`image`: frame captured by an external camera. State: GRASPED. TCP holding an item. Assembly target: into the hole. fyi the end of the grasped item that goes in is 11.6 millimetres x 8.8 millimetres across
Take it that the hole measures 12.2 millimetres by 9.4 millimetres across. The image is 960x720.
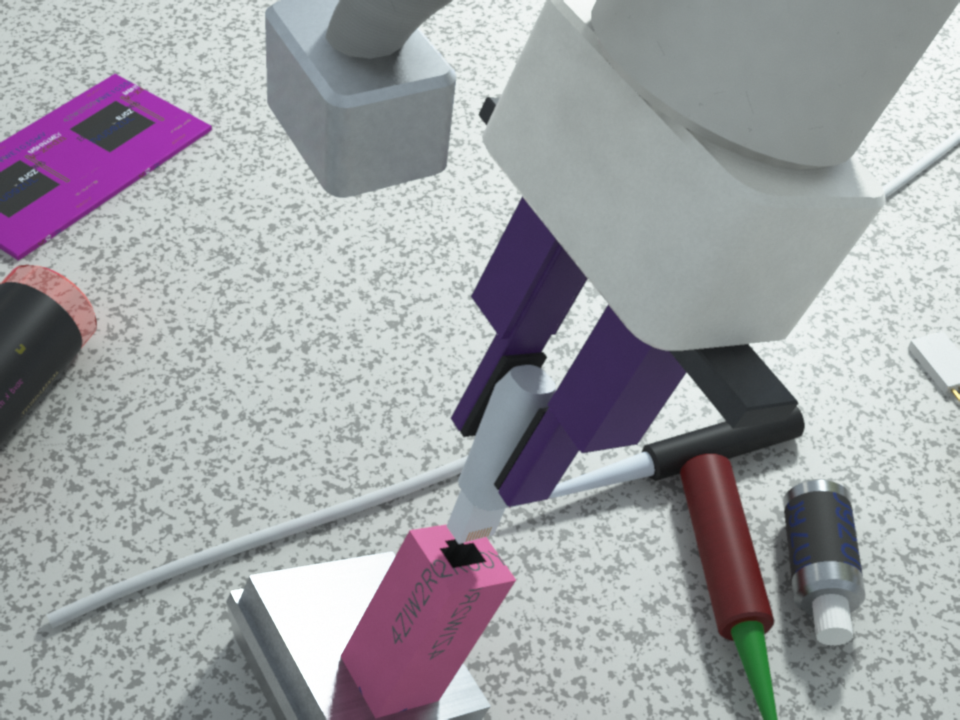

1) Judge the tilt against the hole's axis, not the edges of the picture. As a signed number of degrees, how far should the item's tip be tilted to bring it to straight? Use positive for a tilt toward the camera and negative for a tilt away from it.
+4°
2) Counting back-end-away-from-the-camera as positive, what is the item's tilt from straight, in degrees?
-4 degrees
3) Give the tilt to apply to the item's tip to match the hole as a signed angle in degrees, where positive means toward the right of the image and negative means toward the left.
-6°
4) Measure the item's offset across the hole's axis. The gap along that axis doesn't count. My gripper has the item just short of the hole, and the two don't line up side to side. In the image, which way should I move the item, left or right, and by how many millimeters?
Right, 1.7 mm
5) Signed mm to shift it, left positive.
-1.7 mm
